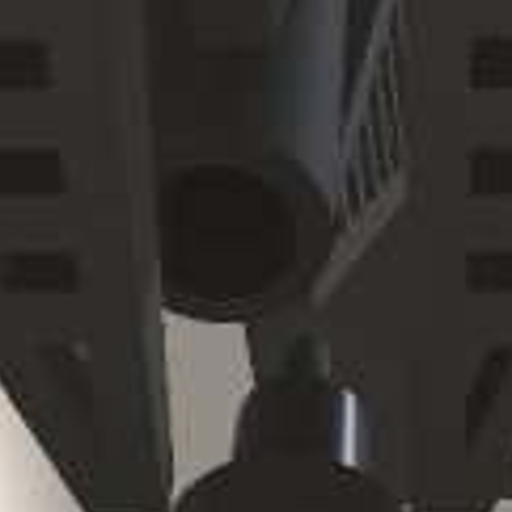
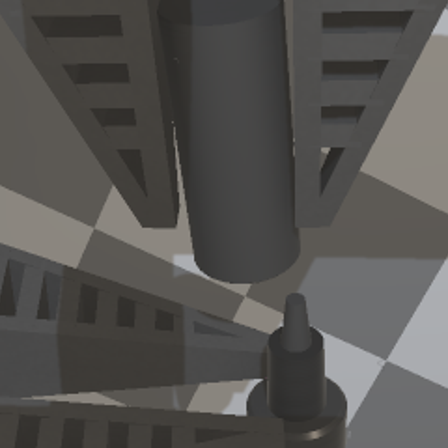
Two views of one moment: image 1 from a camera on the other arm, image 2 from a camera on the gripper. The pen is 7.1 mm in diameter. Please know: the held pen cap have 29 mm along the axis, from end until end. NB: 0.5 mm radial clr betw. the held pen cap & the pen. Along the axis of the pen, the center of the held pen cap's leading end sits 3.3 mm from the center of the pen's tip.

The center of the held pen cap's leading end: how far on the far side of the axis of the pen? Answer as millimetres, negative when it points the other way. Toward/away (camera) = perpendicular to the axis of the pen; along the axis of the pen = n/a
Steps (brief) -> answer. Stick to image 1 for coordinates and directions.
Image 1: leading end at [218, 234], pen at [307, 352]
Image 2: leading end at [247, 253], pen at [295, 298]
Let g be the gap along the axis, d the offset away from image 1's camera, and s the offset to the right in image 1
s ≈ -5.2 mm
In image 1 it looks 5.5 mm out along the axis: 0.58 g - 0.81 d - 0.03 s = 5.5
In image 2 it looks 5.1 mm out along the axis: 0.78 g + 0.14 d - 0.61 s = 5.1
Solving: g = 3.2 mm, d = -4.3 mm
Final answer: -4.3

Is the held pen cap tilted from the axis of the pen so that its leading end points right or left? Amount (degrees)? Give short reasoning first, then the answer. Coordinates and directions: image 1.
Leading end at [218, 234]
10 mm back along its center line: [230, 124]
If it were straight, that would be at [232, 132]
The difference has a component of 3.1 px left
At about 18.59 px/mm, that's 3.1 / 18.59 = 0.2 mm
Its rear end leans asin(0.2 / 10) = 1° that way, so its leading end points right
Final answer: 1° right

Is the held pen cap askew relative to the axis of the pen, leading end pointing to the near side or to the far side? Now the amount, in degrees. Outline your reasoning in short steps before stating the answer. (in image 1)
Leading end at [218, 234]
10 mm back along its center line: [230, 124]
If it were straight, that would be at [232, 132]
The difference has a component of 7.9 px to the near side
At about 16.55 px/mm, that's 7.9 / 16.55 = 0.5 mm
Its rear end leans asin(0.5 / 10) = 3° that way, so its leading end points to the far side
Final answer: 3° to the far side

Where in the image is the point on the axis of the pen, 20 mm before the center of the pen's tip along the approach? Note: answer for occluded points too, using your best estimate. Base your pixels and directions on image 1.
[324, 148]

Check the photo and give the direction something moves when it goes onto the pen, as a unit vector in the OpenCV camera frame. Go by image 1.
[-0.03, 0.74, -0.68]

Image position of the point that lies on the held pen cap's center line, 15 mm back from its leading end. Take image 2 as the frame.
[234, 132]

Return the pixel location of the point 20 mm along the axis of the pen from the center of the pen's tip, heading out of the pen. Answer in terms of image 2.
[294, 136]

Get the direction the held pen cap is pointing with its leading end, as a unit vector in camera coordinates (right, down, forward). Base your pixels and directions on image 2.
[0.08, 0.75, 0.66]

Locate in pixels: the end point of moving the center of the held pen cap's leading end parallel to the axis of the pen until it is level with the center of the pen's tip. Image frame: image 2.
[248, 276]

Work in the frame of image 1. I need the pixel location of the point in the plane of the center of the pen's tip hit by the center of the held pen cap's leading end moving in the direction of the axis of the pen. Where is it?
[213, 270]

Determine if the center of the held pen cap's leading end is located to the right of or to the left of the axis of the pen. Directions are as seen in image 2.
Left

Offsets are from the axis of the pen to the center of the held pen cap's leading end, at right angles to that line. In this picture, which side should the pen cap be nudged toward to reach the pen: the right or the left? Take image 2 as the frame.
It should be nudged toward the right.
